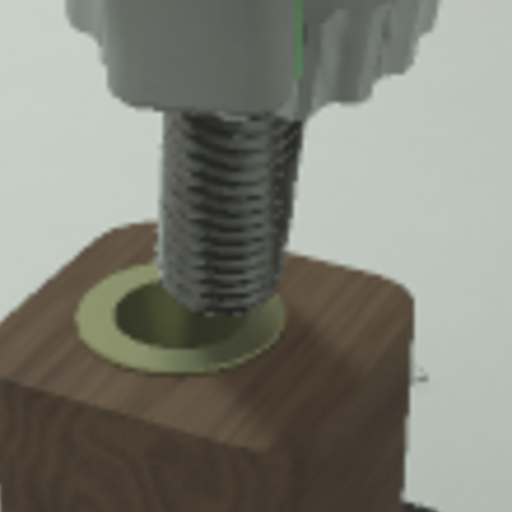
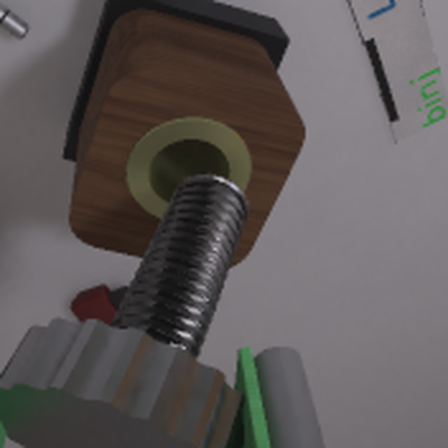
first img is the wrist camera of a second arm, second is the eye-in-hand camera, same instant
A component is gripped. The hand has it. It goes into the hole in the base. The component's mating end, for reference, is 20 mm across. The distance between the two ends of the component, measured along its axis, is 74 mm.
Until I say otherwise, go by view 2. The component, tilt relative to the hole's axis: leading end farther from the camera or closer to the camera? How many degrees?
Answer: closer, 5 deg
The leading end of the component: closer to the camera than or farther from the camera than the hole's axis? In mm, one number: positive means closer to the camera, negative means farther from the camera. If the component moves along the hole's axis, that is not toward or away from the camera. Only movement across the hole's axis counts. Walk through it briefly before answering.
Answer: View 2: leading end at (212, 200), hole at (189, 173)
View 1: leading end at (219, 268), hole at (181, 312)
Let g be the gap along the axis, d the offset away from view 2's camera, and s the offset to the right in view 2
s ≈ 4.6 mm
In view 2 it looks 7.8 mm out along the axis: 0.56 g + 0.83 d - 0.02 s = 7.8
In view 1 it looks 6.5 mm out along the axis: 0.86 g - 0.01 d + 0.52 s = 6.5
Solving: g = 4.8 mm, d = 6.2 mm
Final answer: -6.2
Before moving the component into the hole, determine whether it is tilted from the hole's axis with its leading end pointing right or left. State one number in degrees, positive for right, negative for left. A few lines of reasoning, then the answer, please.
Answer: Leading end at (212, 200)
50 mm back along its center line: (146, 358)
If it were straight, that would be at (240, 345)
The difference has a component of 96.3 px left
At about 5.06 px/mm, that's 96.3 / 5.06 = 19.0 mm
Its rear end leans asin(19.0 / 50) = 22° that way, so its leading end points right
Final answer: 22
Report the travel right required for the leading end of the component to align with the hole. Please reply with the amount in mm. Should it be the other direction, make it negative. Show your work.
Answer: Leading end at (212, 200), hole at (189, 173)
Gap along the axis ≈ 4.9 mm
Pushed straight in, it lands at (210, 189)
Its miss has a component of 17.8 px right
Scale that way ≈ 3.85 px/mm
Offset = 17.8 / 3.85 = 4.6 mm
Final answer: -4.6
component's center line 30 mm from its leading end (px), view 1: (232, 134)
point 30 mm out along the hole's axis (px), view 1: (172, 130)
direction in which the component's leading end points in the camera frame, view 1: [-0.12, 0.42, 0.90]
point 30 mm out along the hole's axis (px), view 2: (200, 247)
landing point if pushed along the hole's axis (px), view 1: (220, 296)
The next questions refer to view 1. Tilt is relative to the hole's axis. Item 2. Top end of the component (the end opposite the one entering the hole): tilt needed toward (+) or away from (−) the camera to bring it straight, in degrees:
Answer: -22°
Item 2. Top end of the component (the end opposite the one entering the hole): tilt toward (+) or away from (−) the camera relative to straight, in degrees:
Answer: 22°
